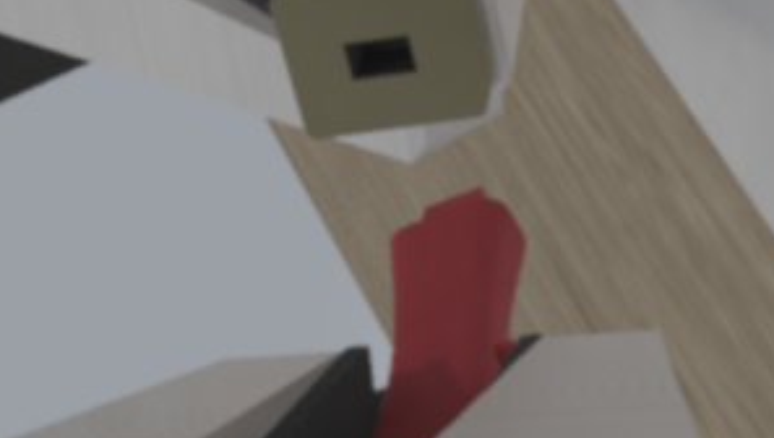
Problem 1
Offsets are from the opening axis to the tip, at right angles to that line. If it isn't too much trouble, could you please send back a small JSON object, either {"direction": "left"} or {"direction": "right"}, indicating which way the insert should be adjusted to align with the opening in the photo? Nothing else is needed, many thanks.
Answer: {"direction": "left"}
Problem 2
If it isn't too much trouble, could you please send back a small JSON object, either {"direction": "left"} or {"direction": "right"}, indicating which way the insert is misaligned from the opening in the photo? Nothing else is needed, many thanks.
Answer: {"direction": "right"}
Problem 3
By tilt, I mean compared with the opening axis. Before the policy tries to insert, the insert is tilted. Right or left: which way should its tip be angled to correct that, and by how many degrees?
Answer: Right, 3 degrees
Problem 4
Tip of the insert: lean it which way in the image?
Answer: Right
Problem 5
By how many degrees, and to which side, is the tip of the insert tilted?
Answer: 3° to the left
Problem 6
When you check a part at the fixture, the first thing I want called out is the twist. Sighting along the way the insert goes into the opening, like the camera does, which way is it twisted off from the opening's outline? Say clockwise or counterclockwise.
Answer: counterclockwise
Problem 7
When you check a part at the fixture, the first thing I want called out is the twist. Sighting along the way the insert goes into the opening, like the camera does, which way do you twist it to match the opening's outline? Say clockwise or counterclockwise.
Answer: clockwise
